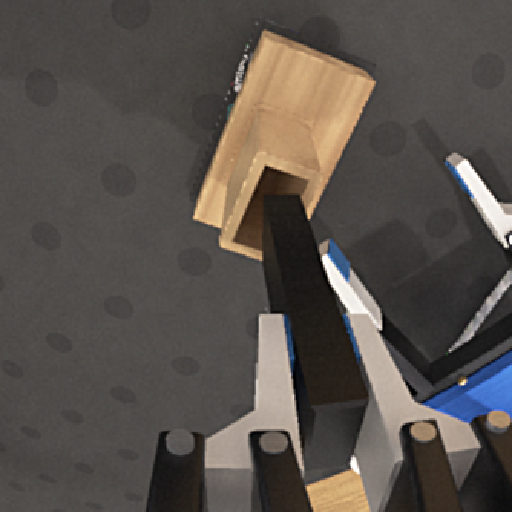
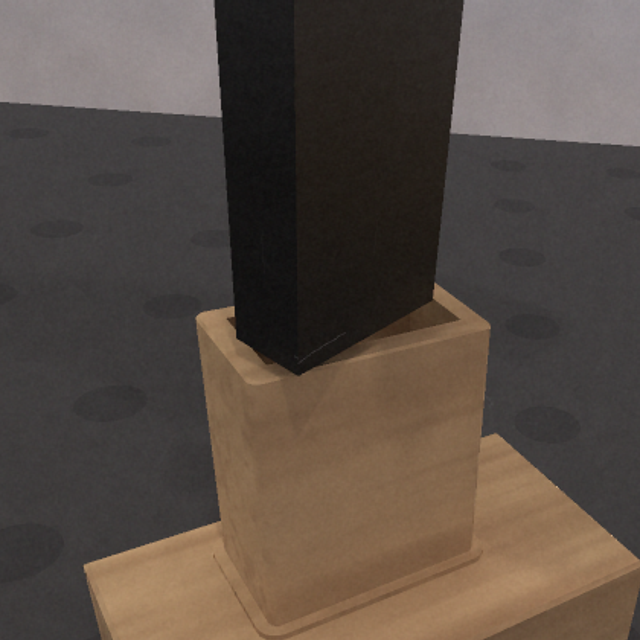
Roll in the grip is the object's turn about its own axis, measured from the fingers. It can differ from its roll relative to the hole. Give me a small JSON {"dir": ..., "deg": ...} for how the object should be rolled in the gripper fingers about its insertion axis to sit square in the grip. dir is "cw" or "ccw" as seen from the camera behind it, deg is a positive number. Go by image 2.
{"dir": "cw", "deg": 2}
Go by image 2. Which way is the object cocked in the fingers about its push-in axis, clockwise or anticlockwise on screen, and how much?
anticlockwise, 2°
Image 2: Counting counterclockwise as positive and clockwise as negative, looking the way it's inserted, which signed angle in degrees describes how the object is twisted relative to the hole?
20°
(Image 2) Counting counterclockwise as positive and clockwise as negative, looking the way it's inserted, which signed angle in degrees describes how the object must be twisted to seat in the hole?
-20°
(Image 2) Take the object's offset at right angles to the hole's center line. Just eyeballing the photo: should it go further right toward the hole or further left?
It should go further right.
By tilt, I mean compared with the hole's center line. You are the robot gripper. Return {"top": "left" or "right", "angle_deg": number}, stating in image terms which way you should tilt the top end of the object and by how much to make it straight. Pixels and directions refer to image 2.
{"top": "left", "angle_deg": 2}
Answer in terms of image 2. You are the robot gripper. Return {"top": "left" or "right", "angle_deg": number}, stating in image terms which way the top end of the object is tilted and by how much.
{"top": "right", "angle_deg": 2}
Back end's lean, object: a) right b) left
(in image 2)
a
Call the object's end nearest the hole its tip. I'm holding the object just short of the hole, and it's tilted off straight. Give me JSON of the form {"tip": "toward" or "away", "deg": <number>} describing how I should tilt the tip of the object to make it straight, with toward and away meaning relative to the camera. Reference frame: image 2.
{"tip": "toward", "deg": 6}
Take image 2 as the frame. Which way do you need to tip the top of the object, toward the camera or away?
away
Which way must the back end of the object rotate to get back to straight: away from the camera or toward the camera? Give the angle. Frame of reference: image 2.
Away from the camera, 6°
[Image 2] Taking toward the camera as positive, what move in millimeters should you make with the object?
-6 mm
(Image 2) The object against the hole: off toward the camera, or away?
toward the camera
